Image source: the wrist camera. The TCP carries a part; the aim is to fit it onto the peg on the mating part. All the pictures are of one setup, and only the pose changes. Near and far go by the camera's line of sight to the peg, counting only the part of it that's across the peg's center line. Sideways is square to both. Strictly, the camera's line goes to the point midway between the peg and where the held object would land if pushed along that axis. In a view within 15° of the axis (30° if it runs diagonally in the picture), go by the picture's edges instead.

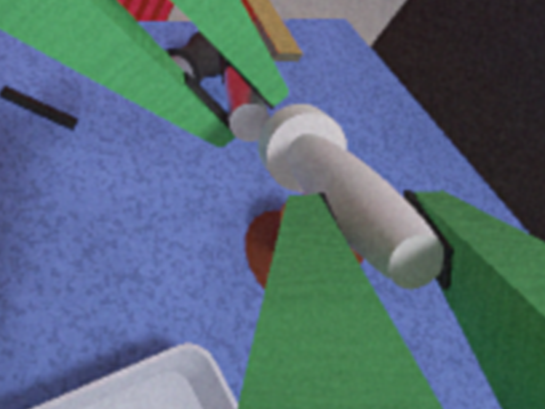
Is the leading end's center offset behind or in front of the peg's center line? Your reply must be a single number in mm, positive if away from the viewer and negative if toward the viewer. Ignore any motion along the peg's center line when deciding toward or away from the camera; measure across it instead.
3.7
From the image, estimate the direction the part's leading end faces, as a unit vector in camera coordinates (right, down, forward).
[-0.22, -0.25, 0.94]
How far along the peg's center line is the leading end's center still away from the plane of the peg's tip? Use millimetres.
13.0 mm

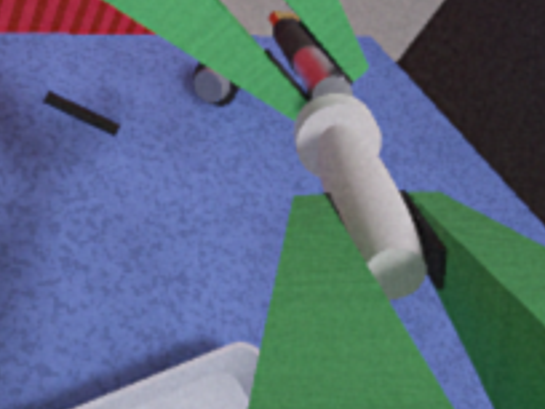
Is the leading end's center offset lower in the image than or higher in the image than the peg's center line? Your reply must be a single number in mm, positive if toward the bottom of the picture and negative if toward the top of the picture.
4.3
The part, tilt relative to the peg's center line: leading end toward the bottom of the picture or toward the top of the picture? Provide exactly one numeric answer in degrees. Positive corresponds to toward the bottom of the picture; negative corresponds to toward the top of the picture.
-4.8
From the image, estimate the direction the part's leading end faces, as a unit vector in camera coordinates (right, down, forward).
[0.01, -0.33, 0.94]
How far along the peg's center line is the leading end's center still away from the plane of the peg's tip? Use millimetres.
18.3 mm

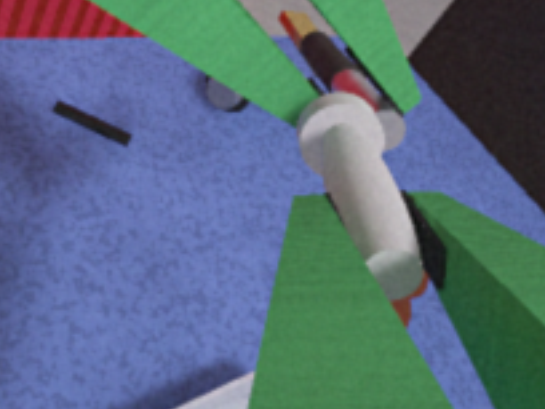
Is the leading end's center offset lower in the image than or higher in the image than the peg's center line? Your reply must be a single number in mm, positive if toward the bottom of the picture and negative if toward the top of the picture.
-1.3
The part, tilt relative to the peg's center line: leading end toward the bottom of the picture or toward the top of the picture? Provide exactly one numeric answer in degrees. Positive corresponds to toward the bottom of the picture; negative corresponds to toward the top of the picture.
-4.3
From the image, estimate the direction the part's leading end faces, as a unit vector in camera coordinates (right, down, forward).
[0.03, -0.34, 0.94]
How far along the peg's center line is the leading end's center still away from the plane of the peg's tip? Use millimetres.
2.1 mm

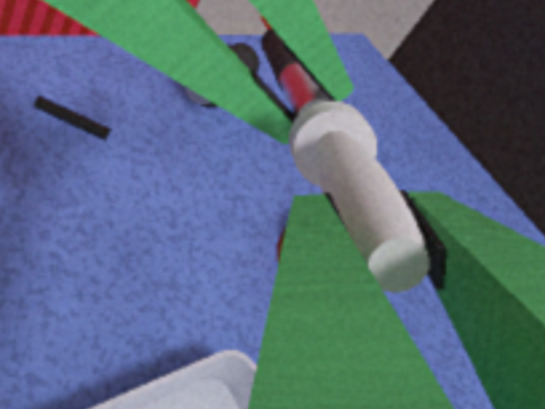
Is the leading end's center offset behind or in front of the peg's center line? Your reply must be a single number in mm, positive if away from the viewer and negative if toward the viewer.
0.0
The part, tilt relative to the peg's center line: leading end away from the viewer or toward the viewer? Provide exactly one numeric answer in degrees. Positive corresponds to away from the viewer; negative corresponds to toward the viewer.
0.0
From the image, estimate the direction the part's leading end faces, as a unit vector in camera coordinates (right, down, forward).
[-0.02, -0.27, 0.96]
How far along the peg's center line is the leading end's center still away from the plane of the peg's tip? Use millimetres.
16.4 mm

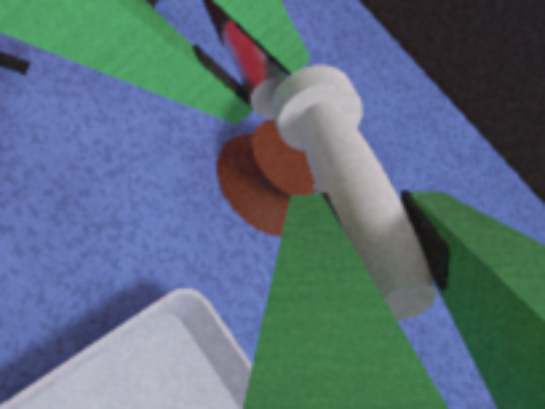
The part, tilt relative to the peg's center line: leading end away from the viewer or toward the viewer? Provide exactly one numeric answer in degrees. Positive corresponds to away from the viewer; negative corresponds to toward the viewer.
-6.8
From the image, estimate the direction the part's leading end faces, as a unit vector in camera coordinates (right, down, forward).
[-0.15, -0.57, 0.81]
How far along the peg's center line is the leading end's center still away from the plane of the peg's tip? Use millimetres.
2.2 mm

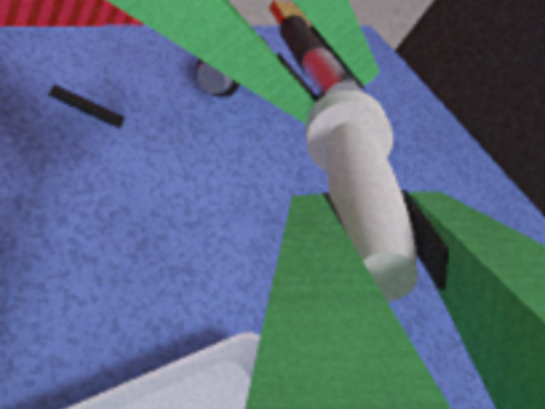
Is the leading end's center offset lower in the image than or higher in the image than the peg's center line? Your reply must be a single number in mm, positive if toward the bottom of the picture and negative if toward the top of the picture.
0.1
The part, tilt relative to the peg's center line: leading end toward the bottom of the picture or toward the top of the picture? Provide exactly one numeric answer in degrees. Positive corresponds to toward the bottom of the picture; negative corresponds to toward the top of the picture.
-4.9
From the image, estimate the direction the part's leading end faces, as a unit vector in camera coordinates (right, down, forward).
[0.08, -0.36, 0.93]
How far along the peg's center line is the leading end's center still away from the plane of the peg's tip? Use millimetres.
22.0 mm

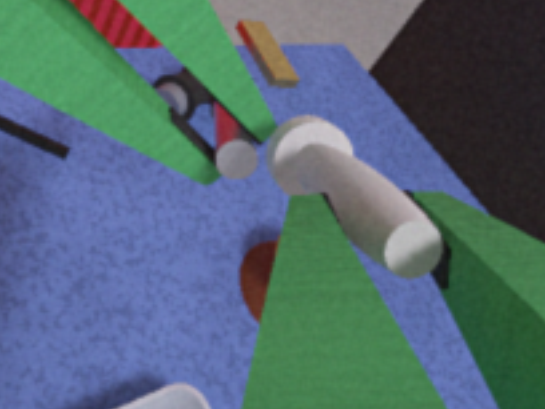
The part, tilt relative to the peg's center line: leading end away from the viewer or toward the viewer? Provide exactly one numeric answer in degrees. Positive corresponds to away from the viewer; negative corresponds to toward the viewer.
3.8
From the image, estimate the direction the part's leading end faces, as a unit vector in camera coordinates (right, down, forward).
[-0.17, -0.16, 0.97]
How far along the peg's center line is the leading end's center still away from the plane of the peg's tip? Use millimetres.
3.9 mm

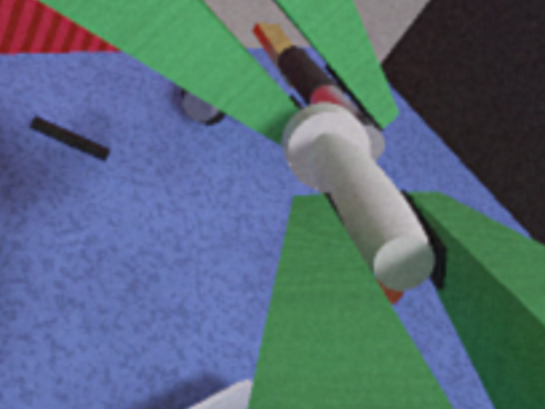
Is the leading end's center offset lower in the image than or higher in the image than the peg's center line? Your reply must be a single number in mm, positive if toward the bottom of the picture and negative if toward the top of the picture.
-3.8
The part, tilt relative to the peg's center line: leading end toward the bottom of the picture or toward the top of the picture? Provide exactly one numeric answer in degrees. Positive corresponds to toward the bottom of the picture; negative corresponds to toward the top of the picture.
0.0
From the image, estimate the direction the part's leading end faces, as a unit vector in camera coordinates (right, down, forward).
[-0.06, -0.26, 0.96]
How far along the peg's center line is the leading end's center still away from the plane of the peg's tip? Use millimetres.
5.4 mm
